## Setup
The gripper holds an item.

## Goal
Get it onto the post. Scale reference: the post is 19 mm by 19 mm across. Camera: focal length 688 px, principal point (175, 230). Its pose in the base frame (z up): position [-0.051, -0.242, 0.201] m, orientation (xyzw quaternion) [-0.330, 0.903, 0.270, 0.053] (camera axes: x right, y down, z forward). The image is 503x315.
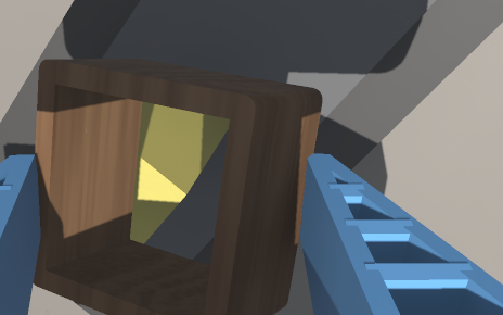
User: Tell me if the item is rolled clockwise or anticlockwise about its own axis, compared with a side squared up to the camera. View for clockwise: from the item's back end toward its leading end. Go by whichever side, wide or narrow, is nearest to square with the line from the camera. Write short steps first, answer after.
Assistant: Across its leading end, its midline runs from (194, 278) to (220, 72)
Square to the camera, that would run from (235, 282) to (177, 76)
So it's rolled about 27° clockwise
Answer: Clockwise
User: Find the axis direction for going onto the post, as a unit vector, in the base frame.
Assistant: [0.00, 0.00, -1.00]
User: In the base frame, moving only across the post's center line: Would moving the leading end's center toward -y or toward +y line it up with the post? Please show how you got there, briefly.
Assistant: Move to the right ≈ -19.5 mm, along [-0.81, -0.59, 0.00]
Move toward the bottom of the picture ≈ 10.3 mm, along [-0.59, 0.81, 0.00]
y: -19.5 × -0.59 + 10.3 × 0.81 = 19.8 mm
Answer: +y
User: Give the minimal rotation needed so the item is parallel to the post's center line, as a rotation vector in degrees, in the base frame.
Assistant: [1, -21, 0]
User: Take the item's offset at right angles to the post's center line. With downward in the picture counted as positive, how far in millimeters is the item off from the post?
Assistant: -10.3 mm
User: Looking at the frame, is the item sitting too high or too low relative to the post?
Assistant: Too high
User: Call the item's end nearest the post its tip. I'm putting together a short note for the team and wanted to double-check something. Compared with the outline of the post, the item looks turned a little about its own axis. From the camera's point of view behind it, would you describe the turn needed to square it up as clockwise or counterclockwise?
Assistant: Clockwise
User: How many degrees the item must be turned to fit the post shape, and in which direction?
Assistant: 35° clockwise
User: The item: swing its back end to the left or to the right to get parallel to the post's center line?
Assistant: Right
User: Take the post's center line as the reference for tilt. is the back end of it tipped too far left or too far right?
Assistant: left
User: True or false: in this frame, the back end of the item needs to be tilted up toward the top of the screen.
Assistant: False
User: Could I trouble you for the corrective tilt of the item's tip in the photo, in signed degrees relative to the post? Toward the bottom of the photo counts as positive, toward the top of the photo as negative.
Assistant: -12°
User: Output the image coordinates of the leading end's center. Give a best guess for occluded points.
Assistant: (206, 180)
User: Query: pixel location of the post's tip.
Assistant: (118, 196)
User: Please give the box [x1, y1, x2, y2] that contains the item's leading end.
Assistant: [114, 57, 325, 310]
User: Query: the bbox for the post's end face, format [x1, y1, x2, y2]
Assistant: [55, 128, 186, 258]
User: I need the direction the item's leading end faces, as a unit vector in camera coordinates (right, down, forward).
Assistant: [0.54, -0.20, 0.81]
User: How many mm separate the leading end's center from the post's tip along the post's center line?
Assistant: 10.8 mm
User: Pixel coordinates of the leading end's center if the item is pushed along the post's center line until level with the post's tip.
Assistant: (221, 156)
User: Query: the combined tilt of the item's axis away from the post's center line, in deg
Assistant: 21°
